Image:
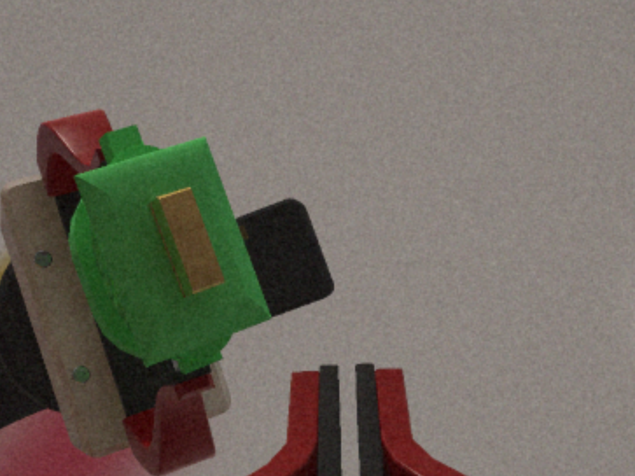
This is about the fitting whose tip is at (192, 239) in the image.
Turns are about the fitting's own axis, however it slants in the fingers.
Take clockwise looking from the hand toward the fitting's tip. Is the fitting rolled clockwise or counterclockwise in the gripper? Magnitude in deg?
Clockwise, 2.6°
